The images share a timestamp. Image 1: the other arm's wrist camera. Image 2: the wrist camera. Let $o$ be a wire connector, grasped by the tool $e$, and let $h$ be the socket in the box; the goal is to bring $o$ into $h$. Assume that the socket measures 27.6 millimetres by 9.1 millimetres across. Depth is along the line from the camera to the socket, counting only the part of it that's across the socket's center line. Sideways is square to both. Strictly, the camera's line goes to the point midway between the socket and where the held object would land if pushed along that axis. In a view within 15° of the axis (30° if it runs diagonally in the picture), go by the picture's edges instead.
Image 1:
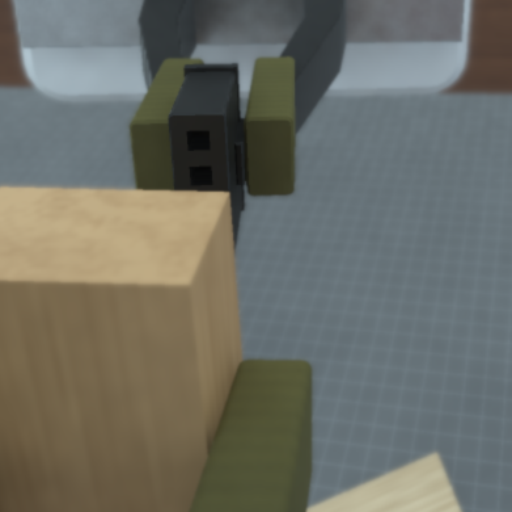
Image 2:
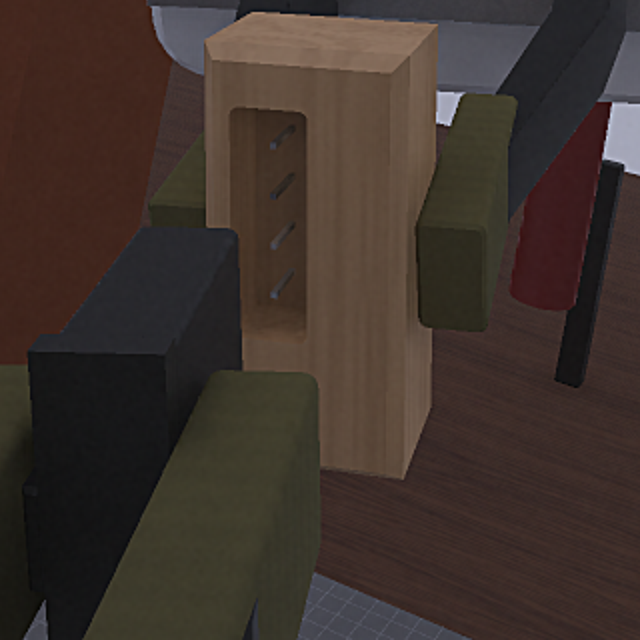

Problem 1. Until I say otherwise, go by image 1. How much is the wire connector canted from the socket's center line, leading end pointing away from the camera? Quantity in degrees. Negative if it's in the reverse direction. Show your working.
Leading end at (202, 193)
10 mm back along its center line: (210, 162)
If it were straight, that would be at (218, 160)
The difference has a component of 4.6 px away from the camera
At about 5.11 px/mm, that's 4.6 / 5.11 = 0.9 mm
Its rear end leans asin(0.9 / 10) = 5° that way, so its leading end points towards the camera
Answer: -5
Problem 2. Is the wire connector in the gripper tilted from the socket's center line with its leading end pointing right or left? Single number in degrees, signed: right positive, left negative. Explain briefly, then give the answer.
Leading end at (202, 193)
10 mm back along its center line: (210, 162)
If it were straight, that would be at (218, 160)
The difference has a component of 6.8 px left
At about 6.02 px/mm, that's 6.8 / 6.02 = 1.1 mm
Its rear end leans asin(1.1 / 10) = 6° that way, so its leading end points right
Answer: 6
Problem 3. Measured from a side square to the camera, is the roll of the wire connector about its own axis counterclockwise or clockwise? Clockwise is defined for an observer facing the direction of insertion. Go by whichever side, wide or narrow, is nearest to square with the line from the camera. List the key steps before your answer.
Across its leading end, its midline runs from (174, 194) to (230, 191)
Square to the camera, that would run from (174, 187) to (229, 198)
So it's rolled about 16° clockwise
Answer: Clockwise
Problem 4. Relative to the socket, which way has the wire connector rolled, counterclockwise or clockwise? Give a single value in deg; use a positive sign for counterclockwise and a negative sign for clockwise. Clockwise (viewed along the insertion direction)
1
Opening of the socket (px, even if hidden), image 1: (174, 335)
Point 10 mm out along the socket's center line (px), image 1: (198, 278)
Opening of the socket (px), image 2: (268, 227)
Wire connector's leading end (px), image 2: (194, 373)
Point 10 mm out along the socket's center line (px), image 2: (232, 267)
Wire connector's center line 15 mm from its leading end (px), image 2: (130, 499)
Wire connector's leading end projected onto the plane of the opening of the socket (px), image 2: (309, 227)
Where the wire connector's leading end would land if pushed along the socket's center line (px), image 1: (133, 331)
